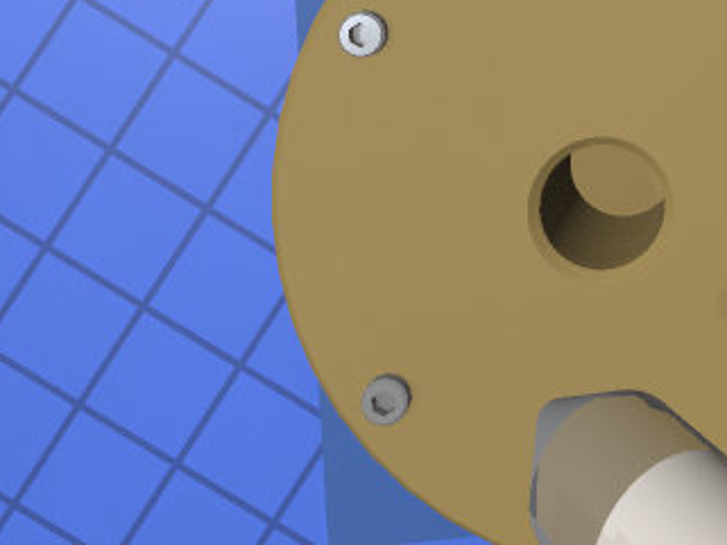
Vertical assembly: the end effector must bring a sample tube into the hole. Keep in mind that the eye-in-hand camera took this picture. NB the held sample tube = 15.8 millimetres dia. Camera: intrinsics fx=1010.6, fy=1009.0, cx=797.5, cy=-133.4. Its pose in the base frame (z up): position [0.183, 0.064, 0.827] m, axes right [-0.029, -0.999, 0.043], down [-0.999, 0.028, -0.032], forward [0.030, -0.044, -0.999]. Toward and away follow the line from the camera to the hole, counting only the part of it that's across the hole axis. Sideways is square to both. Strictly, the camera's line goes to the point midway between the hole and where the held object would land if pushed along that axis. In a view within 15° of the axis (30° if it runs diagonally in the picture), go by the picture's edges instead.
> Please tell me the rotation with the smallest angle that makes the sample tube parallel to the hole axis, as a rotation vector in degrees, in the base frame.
[-32, 0, 0]
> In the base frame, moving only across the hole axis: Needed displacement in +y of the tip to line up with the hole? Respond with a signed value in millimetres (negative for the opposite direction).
-0.6
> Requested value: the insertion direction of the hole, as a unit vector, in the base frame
[0.00, 0.00, -1.00]
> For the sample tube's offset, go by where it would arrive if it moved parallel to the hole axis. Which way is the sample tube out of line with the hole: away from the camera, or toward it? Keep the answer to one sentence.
It is out of line away from the camera.
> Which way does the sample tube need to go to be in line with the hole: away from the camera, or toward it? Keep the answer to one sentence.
It needs to go toward the camera.
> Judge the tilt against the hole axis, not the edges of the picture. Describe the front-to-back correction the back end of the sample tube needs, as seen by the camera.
Leaning away from the camera
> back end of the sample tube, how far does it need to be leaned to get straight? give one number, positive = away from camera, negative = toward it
+15.2°
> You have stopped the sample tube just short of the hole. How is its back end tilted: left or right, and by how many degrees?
Right, 28.6°
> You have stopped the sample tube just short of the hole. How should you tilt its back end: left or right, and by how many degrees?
Left, 28.6°
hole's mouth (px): (600, 210)
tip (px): (554, 417)
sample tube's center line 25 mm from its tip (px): (660, 531)
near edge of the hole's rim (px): (626, 151)
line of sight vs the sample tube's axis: 32.2 deg
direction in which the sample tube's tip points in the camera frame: [-0.57, 0.05, 0.82]
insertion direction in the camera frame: [-0.04, 0.03, 1.00]
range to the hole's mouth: 15.1 cm
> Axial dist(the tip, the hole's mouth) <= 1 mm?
no
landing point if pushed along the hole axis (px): (598, 302)
